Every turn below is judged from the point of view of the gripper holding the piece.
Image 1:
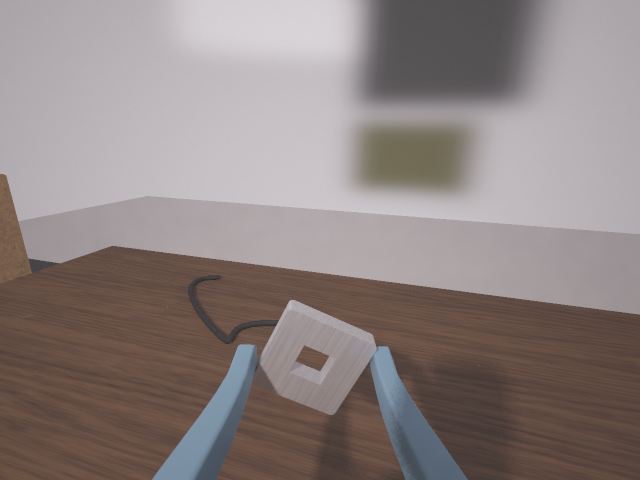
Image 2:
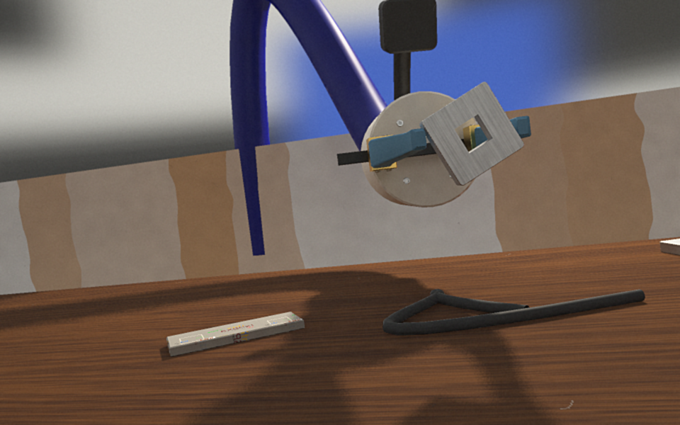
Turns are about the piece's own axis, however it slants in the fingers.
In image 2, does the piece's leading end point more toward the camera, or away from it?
toward
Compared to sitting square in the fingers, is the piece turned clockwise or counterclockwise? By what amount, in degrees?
clockwise, 26 degrees
